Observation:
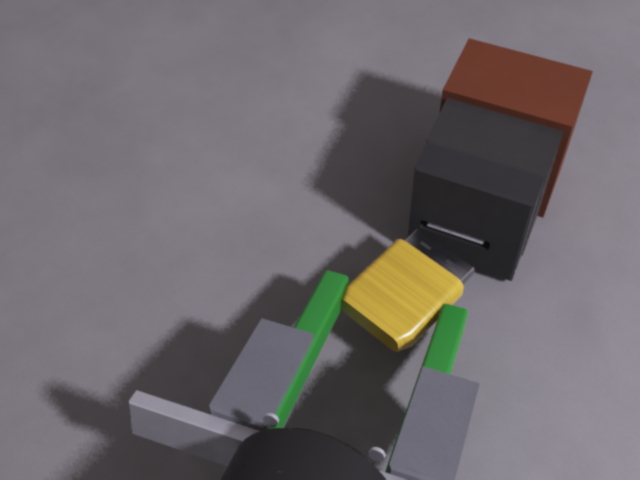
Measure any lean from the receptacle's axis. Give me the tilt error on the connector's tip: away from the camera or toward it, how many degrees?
Toward the camera, 3°
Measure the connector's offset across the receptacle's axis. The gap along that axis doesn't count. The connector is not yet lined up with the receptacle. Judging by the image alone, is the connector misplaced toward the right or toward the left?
Toward the left
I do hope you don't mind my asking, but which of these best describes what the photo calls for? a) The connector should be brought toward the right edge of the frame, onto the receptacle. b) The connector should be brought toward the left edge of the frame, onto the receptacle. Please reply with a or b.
a
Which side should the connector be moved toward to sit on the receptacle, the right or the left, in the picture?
right
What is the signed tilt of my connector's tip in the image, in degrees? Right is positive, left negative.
19°
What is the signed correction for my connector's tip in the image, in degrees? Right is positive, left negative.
-19°
